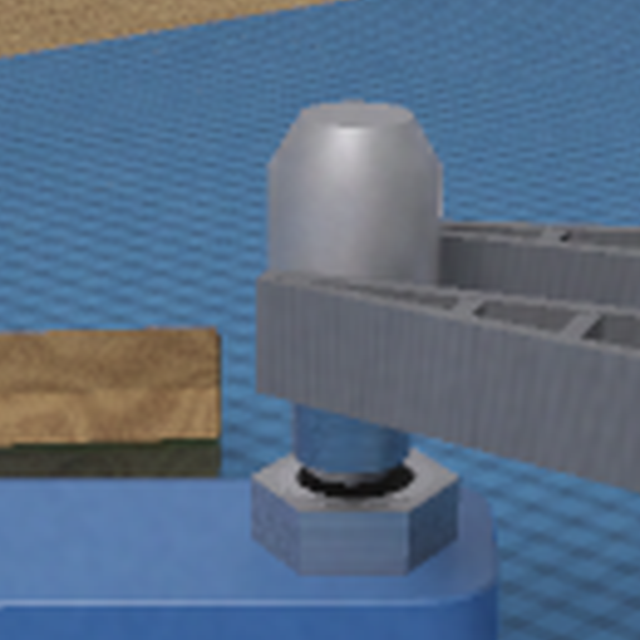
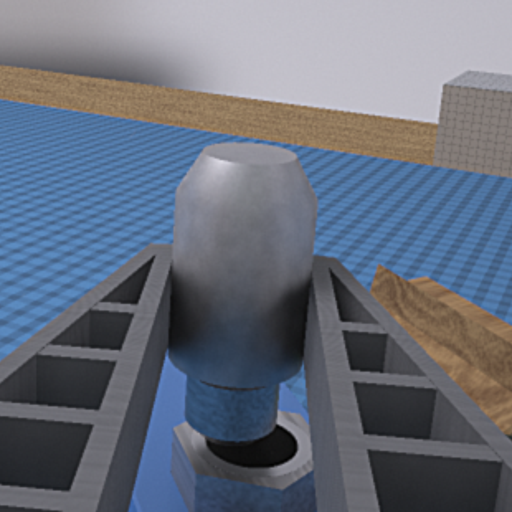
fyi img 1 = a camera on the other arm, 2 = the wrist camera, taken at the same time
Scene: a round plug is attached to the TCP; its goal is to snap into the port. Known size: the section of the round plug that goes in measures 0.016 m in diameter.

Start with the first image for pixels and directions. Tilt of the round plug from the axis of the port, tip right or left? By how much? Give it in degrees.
0.0 degrees
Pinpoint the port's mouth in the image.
(355, 476)
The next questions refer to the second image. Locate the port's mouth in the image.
(251, 441)
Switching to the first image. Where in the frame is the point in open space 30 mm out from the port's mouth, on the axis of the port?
(359, 266)
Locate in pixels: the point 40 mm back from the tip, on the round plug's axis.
(355, 181)
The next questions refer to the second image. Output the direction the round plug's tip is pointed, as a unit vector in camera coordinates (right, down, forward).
[-0.05, 0.96, 0.27]
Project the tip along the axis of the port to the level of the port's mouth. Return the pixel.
(228, 442)
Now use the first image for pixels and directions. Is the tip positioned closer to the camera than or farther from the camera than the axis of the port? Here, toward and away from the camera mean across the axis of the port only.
closer
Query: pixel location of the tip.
(351, 468)
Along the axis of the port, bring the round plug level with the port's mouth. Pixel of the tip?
(350, 487)
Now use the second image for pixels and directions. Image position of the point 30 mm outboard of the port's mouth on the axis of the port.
(264, 281)
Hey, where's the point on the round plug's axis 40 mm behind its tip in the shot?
(245, 207)
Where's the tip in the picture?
(229, 428)
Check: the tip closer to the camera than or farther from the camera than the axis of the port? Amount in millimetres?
closer, 1 mm
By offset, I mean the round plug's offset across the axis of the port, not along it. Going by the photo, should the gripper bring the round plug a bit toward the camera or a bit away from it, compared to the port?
A bit away from the camera, 1 mm.
